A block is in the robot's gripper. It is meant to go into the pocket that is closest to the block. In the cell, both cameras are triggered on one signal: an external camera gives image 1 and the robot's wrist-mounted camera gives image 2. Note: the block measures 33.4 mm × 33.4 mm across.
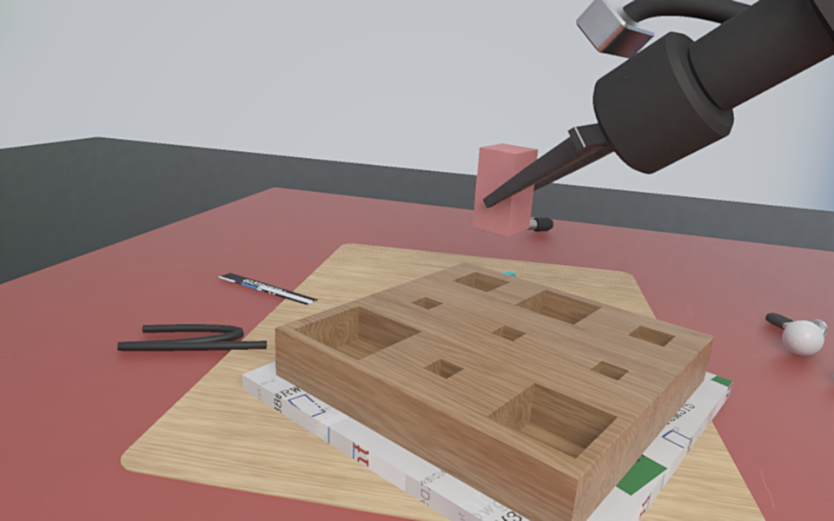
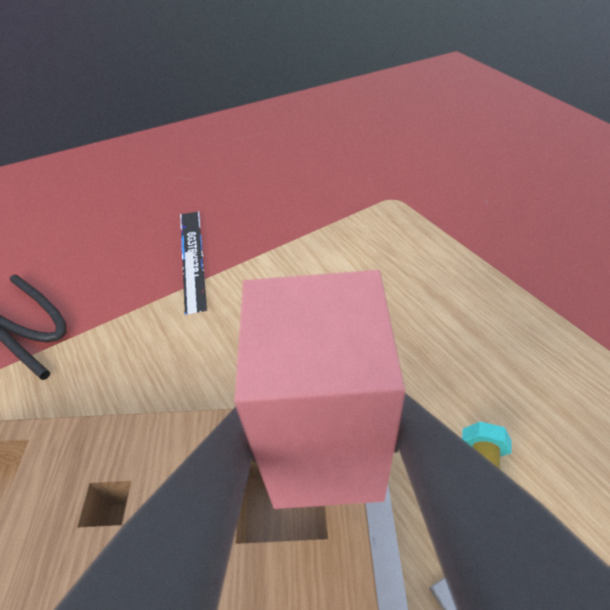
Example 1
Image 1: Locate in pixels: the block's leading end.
(501, 228)
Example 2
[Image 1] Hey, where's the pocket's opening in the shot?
(481, 281)
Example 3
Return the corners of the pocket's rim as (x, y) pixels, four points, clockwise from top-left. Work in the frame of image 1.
(451, 280), (476, 271), (510, 282), (486, 292)
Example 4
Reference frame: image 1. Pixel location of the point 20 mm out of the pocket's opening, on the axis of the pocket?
(483, 258)
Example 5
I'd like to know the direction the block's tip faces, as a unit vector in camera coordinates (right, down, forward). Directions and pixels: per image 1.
[-0.05, 0.94, 0.35]
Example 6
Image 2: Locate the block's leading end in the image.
(325, 452)
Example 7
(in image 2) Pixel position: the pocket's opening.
(281, 494)
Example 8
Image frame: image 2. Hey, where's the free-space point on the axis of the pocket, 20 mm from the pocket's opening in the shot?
(277, 474)
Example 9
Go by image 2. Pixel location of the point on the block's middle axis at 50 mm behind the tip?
(318, 367)
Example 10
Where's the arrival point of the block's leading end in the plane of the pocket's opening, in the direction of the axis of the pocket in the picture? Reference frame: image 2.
(325, 500)
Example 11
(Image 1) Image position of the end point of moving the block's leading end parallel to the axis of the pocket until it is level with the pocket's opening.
(495, 277)
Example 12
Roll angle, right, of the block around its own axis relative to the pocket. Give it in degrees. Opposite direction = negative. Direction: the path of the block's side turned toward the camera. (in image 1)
0.0
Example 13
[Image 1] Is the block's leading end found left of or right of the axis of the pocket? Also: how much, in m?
Right, 0.0118 m
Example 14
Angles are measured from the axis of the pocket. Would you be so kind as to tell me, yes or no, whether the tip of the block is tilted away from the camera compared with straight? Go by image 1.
Yes
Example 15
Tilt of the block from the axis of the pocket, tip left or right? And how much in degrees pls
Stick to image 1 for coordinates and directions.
Right, 0.2 deg
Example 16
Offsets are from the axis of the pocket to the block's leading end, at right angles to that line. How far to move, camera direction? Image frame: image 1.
13.1 mm toward the camera.
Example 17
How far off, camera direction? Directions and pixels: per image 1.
13.1 mm too far from the camera.
